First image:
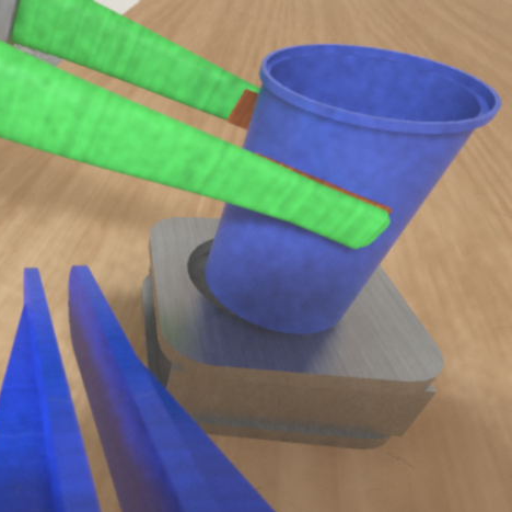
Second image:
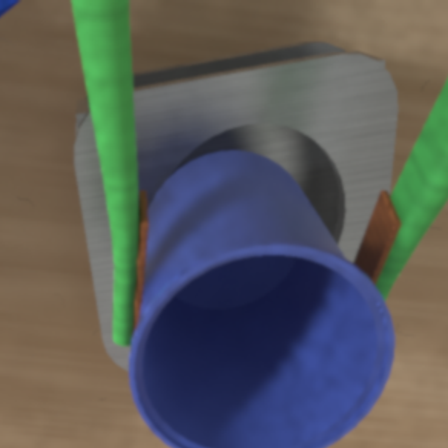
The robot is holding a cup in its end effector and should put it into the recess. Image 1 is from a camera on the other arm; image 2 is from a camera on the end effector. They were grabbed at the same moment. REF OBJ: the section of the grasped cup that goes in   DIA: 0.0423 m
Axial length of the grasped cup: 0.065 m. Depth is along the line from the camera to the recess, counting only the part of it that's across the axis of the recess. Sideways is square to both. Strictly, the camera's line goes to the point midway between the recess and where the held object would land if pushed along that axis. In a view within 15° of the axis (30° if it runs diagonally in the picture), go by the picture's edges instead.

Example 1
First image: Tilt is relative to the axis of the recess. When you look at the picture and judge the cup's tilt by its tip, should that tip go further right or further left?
The tip should go further right.

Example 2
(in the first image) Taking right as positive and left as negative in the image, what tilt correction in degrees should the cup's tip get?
4°

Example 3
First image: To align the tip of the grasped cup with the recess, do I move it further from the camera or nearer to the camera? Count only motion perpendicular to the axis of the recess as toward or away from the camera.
Further

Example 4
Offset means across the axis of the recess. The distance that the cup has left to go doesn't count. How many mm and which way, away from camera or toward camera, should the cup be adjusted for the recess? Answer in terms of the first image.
5.7 mm away from the camera.

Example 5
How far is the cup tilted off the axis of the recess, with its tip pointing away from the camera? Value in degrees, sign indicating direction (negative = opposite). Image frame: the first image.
2

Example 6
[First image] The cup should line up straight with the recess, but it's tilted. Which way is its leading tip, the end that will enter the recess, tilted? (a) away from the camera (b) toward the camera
a
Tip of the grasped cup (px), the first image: (272, 283)
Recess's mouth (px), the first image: (264, 275)
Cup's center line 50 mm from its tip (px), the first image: (342, 139)
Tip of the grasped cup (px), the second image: (224, 236)
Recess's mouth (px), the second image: (248, 227)
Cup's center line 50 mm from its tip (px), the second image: (248, 330)
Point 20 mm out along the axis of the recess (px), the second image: (264, 254)
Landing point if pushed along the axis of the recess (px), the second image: (223, 234)
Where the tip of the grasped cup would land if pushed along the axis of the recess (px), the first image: (271, 288)
